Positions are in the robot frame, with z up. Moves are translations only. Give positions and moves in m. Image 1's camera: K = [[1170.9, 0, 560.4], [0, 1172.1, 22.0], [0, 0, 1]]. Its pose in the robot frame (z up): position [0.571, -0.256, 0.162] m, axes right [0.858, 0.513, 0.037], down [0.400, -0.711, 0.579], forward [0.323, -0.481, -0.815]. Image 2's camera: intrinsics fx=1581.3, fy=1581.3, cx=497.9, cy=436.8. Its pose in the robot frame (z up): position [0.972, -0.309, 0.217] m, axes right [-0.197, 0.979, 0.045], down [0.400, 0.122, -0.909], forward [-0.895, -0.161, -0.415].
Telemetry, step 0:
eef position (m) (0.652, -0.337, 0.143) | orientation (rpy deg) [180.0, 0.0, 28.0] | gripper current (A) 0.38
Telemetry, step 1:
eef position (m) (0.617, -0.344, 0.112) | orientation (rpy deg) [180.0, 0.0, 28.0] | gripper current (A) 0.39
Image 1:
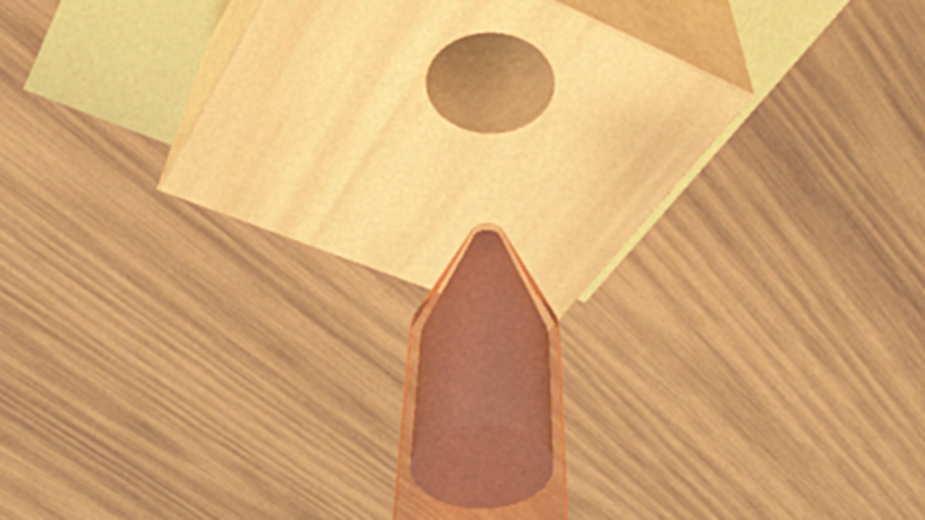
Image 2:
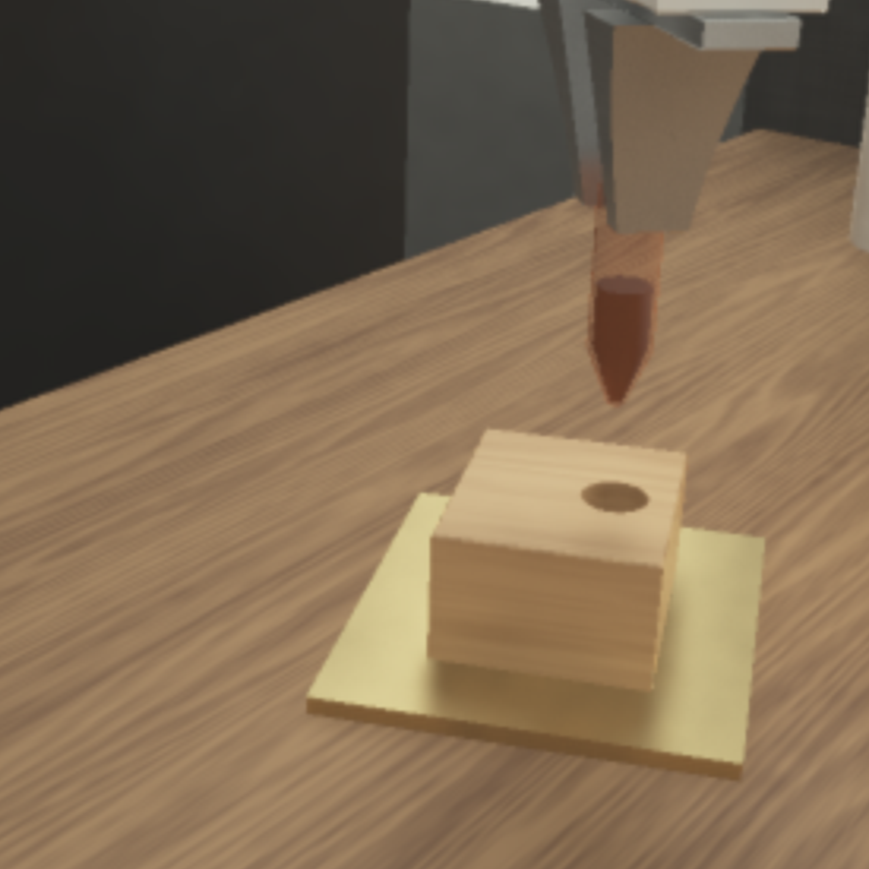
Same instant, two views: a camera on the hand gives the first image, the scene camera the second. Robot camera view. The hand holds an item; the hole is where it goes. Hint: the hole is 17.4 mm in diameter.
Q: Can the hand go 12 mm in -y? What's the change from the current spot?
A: (0.000, -0.012, 0.000)

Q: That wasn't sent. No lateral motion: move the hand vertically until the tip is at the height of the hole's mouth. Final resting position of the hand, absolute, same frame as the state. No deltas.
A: (0.617, -0.344, 0.086)
